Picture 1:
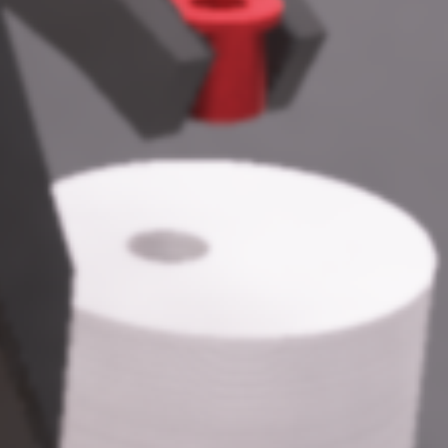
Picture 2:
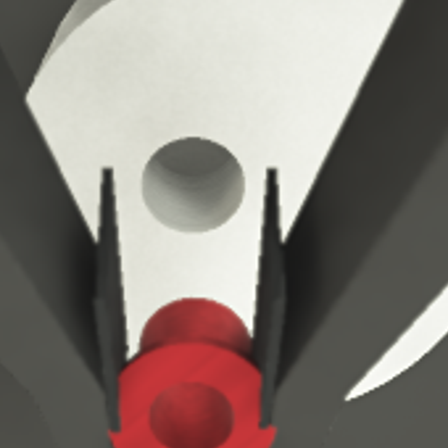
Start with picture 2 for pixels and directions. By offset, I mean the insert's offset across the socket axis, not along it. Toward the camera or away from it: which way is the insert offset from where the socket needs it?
Away
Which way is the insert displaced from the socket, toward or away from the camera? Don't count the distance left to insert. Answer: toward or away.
away
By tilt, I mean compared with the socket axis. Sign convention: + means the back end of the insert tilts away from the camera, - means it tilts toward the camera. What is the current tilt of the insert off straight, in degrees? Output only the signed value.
-2
